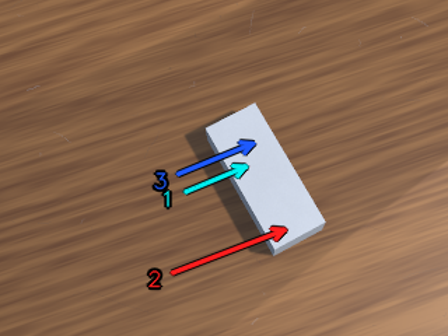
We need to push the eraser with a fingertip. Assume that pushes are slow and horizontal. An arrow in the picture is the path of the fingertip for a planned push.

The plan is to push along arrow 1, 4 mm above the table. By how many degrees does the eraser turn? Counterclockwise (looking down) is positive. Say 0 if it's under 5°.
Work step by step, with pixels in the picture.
The push goes from (185, 191) to (245, 166).
In the picture, it goes mostly right.
The center of mass is at (264, 179).
The push's line passes above the center of mass.
Pushing right, above the center of mass, turns it clockwise.
Answer: -24
